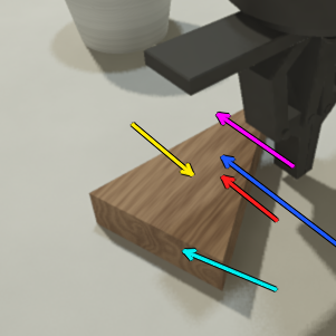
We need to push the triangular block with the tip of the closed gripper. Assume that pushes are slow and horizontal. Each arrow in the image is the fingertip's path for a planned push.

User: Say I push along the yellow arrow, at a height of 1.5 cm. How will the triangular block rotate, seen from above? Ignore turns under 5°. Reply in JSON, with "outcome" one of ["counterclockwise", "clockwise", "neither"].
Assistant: {"outcome": "neither"}
